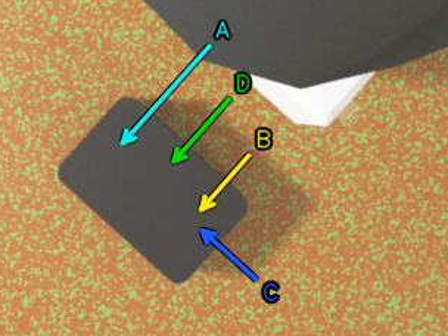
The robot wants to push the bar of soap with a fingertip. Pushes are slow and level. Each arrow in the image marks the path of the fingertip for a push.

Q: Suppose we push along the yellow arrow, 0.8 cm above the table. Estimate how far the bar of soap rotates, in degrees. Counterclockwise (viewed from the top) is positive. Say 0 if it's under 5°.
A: -23
